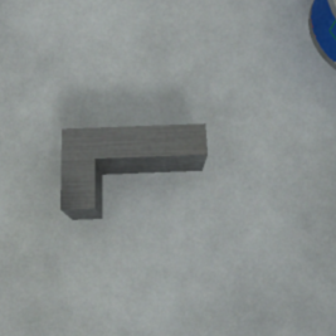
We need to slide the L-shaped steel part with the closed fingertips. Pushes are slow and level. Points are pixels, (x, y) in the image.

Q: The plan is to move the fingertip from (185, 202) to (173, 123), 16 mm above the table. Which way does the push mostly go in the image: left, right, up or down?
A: up

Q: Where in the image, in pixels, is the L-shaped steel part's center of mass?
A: (122, 161)

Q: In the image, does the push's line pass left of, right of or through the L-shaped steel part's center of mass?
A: Right of it

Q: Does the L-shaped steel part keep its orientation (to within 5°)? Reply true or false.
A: false
